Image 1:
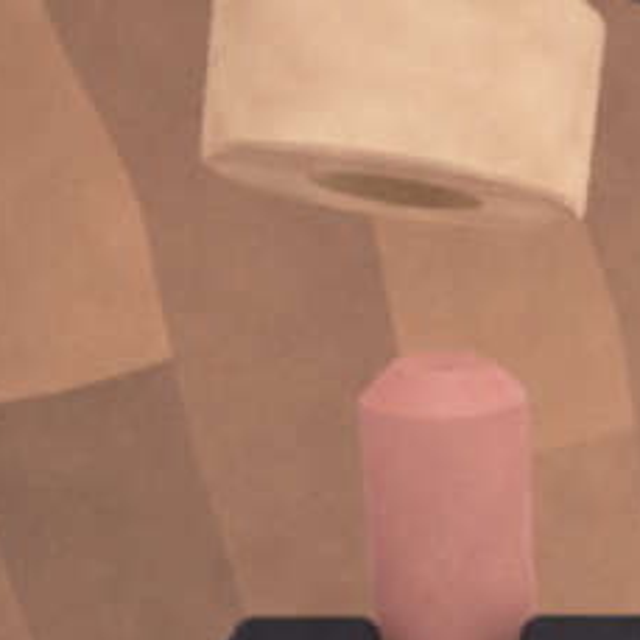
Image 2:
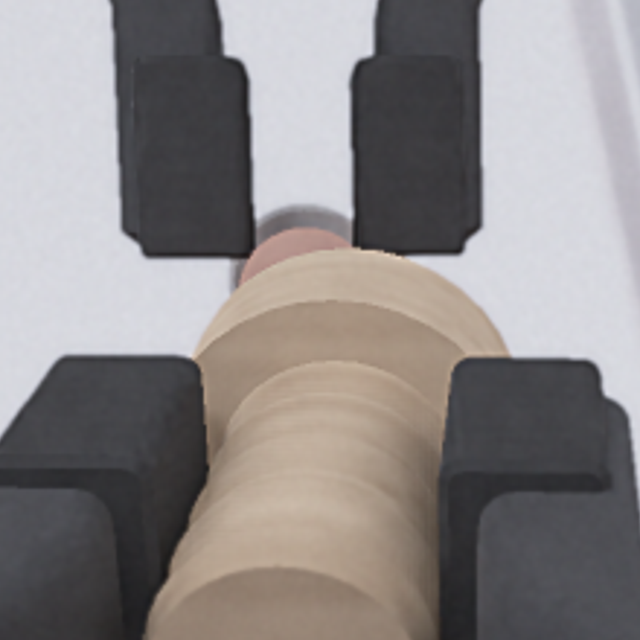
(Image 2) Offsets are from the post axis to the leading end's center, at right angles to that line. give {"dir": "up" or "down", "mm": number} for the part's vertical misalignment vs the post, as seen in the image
{"dir": "down", "mm": 7}
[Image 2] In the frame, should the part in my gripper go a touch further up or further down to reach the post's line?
up
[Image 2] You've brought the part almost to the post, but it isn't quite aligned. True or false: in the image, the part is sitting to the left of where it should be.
False
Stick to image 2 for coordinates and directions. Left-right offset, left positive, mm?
-3 mm
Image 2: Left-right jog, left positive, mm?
3 mm
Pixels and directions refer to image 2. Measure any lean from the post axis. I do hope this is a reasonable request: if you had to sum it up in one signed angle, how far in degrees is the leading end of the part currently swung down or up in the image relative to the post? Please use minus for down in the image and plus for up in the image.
+16°
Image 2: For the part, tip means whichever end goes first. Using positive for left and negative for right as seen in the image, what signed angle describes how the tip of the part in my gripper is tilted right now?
-7°
